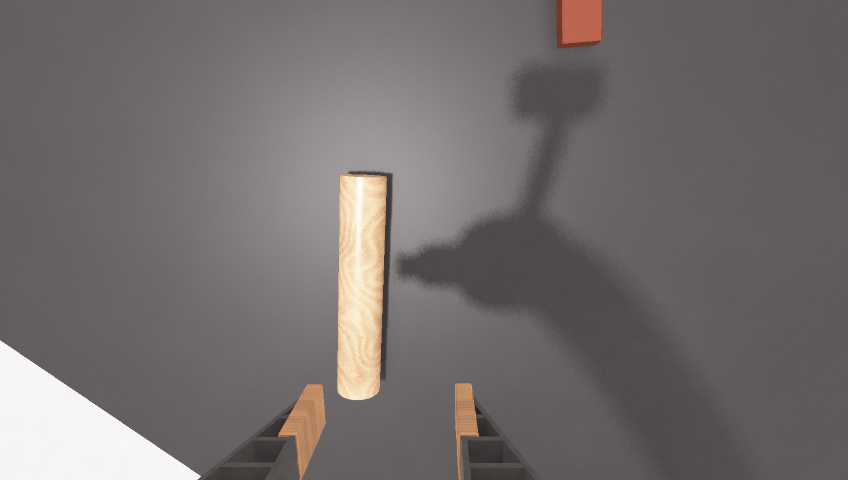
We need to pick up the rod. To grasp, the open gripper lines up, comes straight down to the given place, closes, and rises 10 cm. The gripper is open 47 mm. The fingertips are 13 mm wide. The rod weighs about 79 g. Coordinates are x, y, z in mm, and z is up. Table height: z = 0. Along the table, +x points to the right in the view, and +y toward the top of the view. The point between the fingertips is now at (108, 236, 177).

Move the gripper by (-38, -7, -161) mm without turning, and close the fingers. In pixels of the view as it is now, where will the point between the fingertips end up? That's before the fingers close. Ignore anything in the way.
(363, 286)

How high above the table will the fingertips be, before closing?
16 mm

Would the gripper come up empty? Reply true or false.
false

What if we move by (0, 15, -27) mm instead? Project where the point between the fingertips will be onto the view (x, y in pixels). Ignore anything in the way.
(396, 334)

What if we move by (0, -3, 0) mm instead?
(389, 412)

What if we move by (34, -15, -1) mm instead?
(483, 441)

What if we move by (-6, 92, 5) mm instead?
(363, 138)
